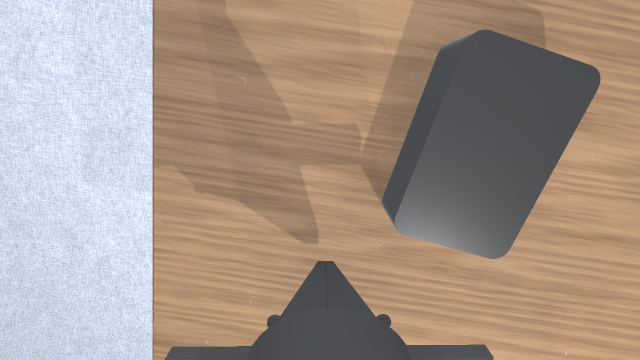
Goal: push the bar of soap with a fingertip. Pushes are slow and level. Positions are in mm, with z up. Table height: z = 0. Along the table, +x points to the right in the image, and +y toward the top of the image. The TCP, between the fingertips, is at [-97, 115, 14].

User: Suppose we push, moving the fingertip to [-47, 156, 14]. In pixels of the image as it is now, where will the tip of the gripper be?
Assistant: [422, 197]

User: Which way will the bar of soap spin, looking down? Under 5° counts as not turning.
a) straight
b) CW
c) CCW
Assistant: a
